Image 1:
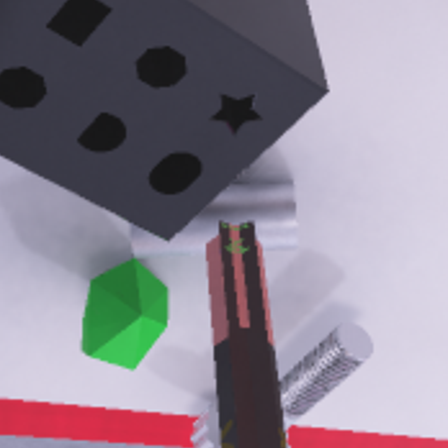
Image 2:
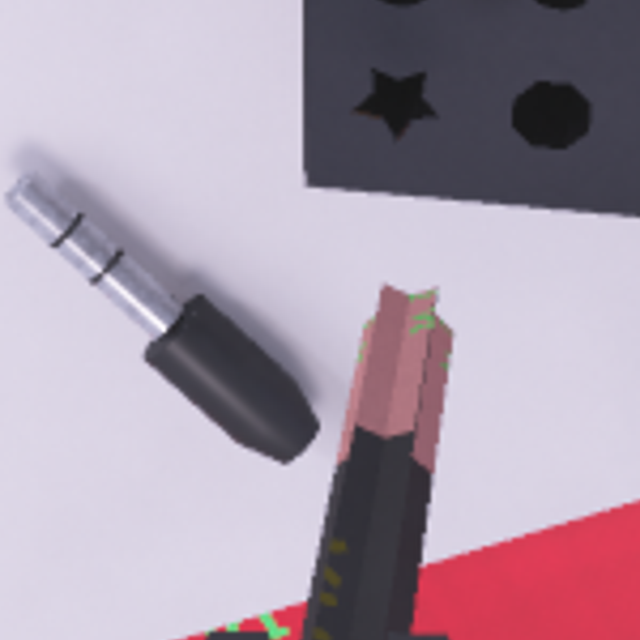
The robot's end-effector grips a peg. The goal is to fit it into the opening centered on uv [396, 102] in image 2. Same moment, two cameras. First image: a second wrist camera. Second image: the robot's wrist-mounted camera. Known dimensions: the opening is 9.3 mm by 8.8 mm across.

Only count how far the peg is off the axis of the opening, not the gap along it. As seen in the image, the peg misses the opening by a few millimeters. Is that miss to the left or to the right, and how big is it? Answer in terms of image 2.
To the right, 6 mm

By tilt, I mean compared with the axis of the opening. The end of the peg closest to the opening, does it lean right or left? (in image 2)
It leans left.
